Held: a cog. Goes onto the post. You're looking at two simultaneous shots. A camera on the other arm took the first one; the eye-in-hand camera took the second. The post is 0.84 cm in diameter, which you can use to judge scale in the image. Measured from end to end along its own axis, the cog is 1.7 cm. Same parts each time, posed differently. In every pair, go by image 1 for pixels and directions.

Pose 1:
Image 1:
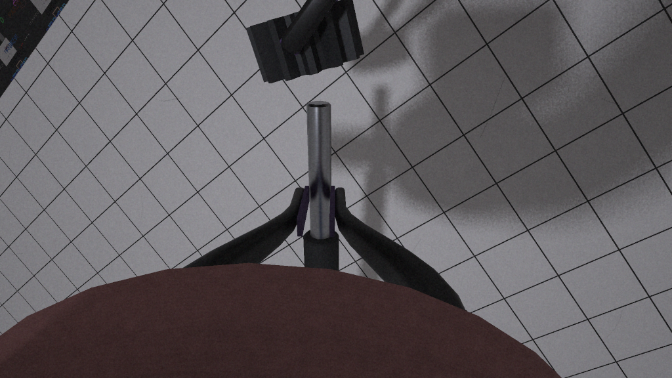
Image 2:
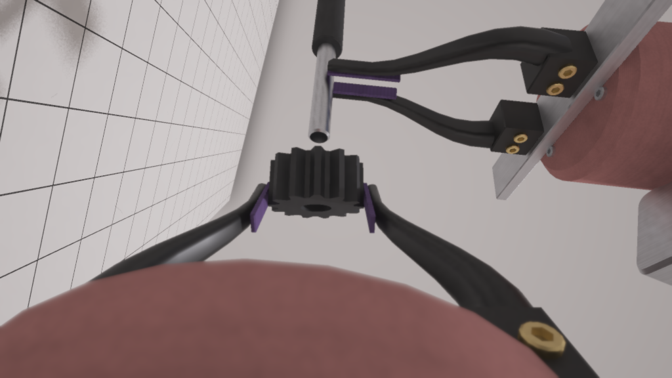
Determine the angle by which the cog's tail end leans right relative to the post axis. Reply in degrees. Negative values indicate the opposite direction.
-15

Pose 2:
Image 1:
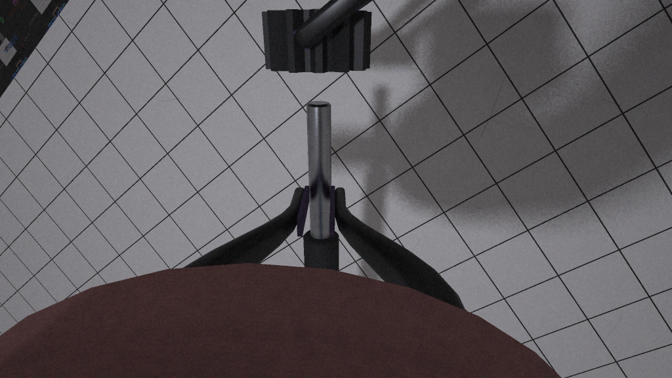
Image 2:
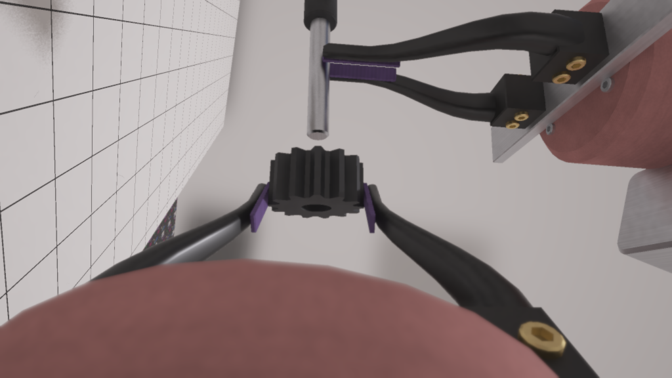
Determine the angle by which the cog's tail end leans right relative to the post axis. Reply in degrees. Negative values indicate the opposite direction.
0

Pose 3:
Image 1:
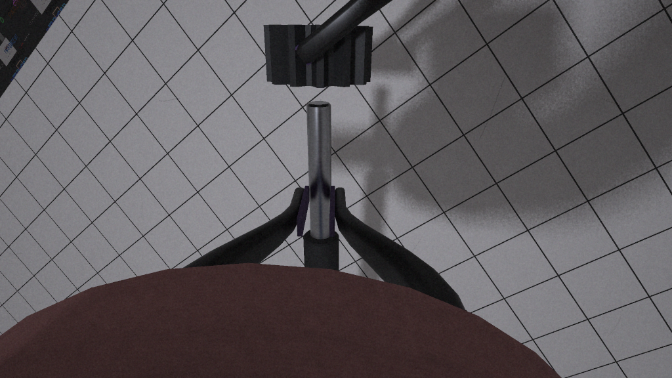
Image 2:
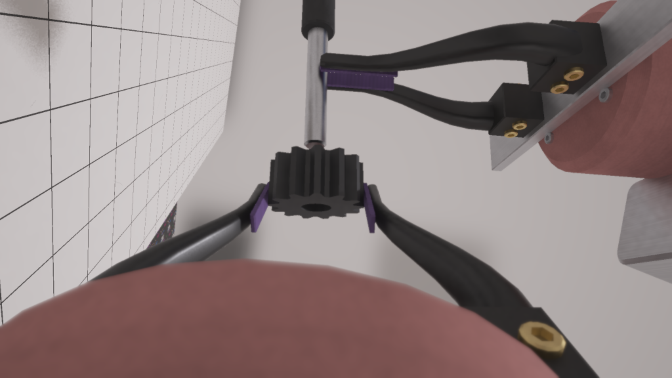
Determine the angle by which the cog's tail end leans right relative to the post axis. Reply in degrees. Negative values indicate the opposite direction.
1
